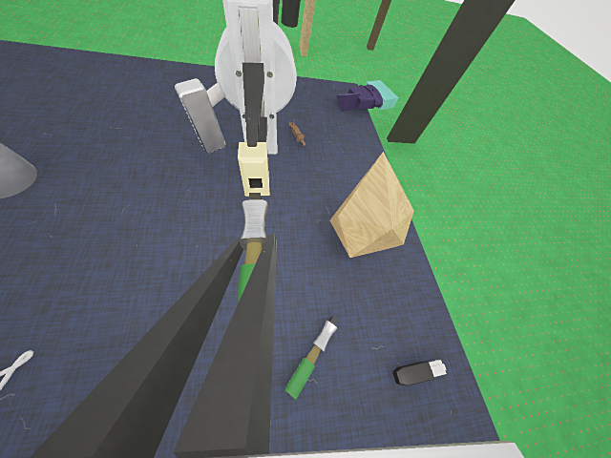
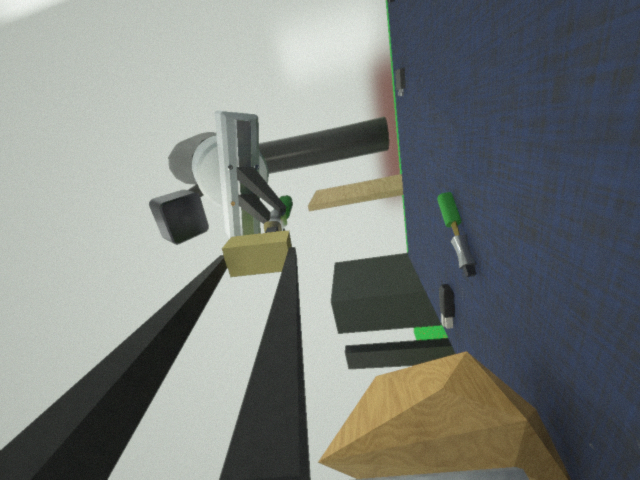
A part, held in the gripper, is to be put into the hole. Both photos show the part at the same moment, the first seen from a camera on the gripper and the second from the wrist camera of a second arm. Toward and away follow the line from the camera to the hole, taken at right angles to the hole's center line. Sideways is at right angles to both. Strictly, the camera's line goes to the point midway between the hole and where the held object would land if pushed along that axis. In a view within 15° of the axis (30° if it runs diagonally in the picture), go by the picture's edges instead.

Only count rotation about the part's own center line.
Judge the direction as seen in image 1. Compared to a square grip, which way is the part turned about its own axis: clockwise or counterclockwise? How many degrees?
Clockwise, 12 deg
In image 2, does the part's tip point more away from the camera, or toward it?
Toward
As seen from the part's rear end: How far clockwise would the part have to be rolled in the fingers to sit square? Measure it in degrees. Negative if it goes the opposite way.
-12
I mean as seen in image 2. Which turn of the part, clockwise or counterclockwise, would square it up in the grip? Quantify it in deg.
Clockwise, 12 deg
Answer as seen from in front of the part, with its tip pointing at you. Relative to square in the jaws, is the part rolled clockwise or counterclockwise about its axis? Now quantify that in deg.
Counterclockwise, 12 deg
